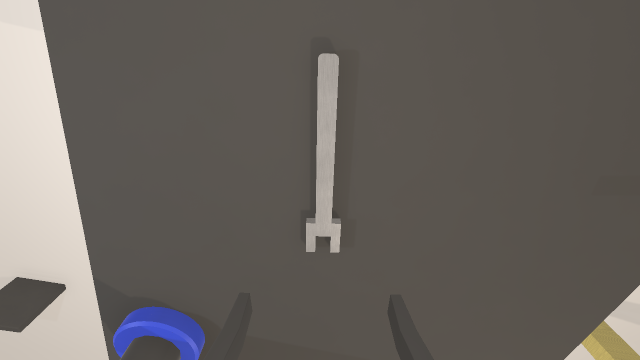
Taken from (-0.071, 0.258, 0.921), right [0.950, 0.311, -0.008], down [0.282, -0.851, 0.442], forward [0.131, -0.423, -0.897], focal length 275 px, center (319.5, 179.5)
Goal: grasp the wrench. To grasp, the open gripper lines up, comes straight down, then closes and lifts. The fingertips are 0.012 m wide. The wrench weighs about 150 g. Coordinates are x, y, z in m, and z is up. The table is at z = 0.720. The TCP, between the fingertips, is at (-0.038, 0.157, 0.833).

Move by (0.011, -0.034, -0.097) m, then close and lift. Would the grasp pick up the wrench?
No
